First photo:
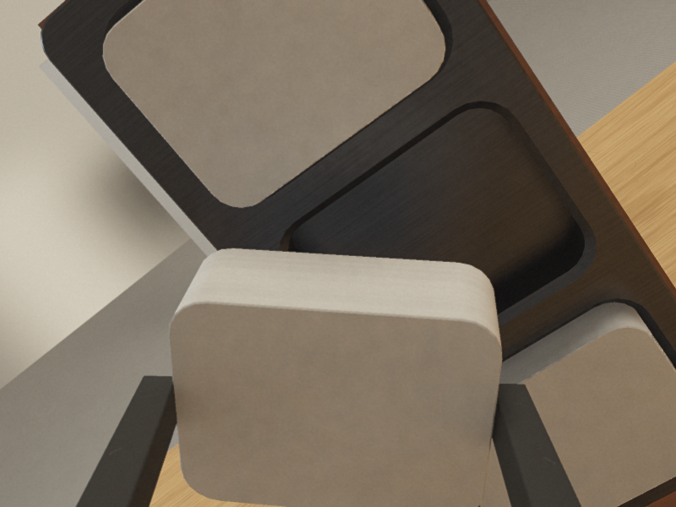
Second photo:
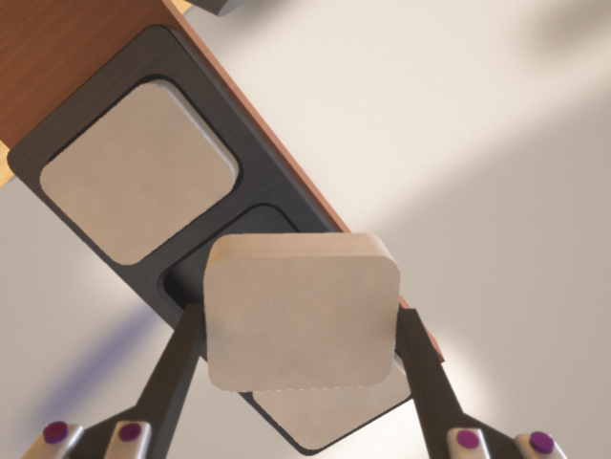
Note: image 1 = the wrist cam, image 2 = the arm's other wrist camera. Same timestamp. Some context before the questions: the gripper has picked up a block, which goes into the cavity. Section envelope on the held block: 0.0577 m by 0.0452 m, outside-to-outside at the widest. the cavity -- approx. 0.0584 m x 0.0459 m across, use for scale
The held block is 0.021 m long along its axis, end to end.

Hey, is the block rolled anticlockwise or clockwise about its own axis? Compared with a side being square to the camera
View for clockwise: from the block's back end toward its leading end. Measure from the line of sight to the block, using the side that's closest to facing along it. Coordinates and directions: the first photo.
anticlockwise
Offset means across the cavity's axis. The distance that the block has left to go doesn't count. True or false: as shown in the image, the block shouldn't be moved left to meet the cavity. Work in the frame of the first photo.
True
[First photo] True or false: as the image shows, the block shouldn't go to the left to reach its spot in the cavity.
True
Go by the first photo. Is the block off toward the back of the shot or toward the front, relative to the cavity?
Toward the back
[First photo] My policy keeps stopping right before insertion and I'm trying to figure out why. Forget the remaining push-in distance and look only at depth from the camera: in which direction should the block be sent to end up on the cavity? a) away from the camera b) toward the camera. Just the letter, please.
b
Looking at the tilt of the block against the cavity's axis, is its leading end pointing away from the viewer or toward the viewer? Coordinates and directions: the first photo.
toward
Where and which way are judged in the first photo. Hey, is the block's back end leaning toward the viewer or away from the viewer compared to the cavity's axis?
away
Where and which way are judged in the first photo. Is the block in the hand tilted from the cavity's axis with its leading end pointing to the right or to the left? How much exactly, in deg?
4° right
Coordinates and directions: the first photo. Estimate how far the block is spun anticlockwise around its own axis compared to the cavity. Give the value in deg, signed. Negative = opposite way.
-38
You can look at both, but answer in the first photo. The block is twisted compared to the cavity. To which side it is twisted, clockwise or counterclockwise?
Clockwise
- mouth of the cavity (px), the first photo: (436, 251)
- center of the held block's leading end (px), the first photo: (342, 354)
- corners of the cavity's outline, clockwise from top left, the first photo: (273, 247), (489, 95), (600, 256), (390, 384)
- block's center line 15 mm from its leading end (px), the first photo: (334, 399)
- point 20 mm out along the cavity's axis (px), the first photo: (444, 291)
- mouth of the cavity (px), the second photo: (246, 285)
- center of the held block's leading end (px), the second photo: (298, 295)
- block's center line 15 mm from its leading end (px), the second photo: (301, 317)
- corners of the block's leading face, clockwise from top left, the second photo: (209, 234), (385, 232), (376, 350), (215, 356)
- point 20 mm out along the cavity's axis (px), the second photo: (241, 311)
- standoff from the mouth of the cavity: 27.6 mm
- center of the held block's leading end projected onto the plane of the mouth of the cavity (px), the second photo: (297, 260)
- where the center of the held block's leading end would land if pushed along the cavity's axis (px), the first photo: (345, 292)
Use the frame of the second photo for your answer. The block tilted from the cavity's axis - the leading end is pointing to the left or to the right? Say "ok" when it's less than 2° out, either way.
left
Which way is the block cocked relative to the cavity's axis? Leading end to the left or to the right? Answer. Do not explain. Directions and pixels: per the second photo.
left
